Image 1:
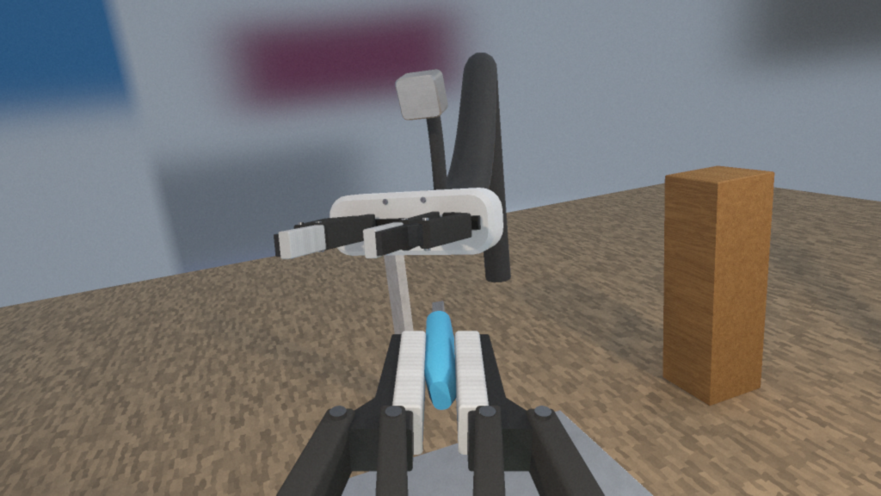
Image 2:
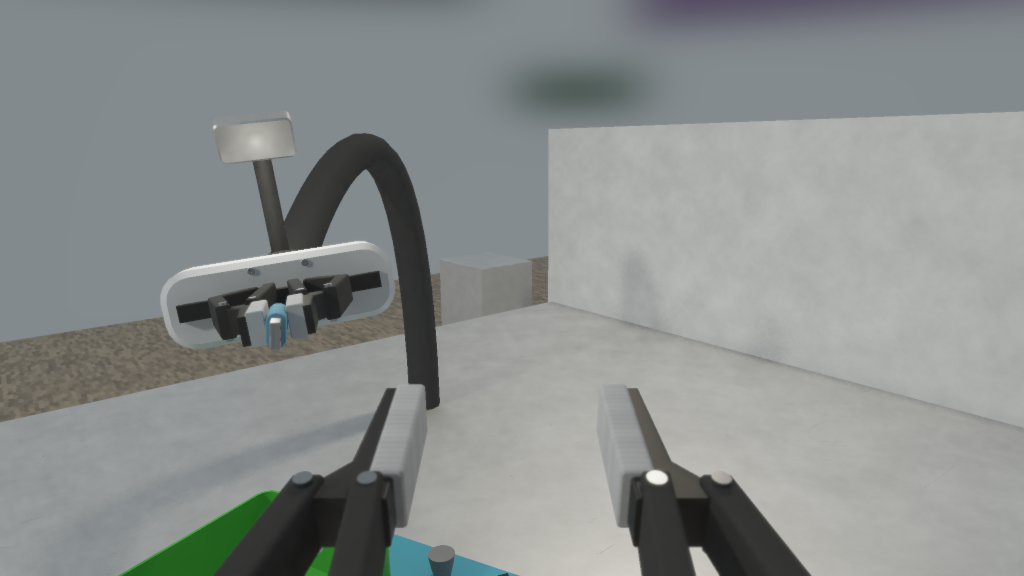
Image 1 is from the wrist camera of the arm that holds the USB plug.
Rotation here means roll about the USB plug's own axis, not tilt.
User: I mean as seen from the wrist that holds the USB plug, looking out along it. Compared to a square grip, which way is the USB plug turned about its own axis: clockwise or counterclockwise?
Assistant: counterclockwise

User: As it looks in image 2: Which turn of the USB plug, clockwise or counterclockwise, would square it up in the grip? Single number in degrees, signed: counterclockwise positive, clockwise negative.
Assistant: 11

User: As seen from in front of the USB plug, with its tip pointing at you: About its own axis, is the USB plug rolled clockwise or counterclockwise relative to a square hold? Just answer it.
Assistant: clockwise

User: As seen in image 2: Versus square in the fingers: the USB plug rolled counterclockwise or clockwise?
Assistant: clockwise
